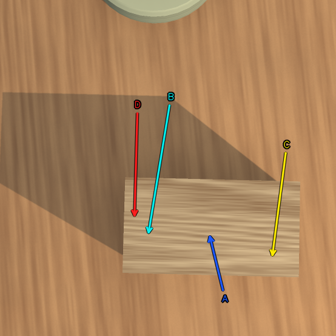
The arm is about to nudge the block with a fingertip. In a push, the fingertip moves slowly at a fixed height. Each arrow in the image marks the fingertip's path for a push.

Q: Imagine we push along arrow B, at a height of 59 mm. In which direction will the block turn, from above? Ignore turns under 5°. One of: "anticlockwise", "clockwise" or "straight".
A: anticlockwise
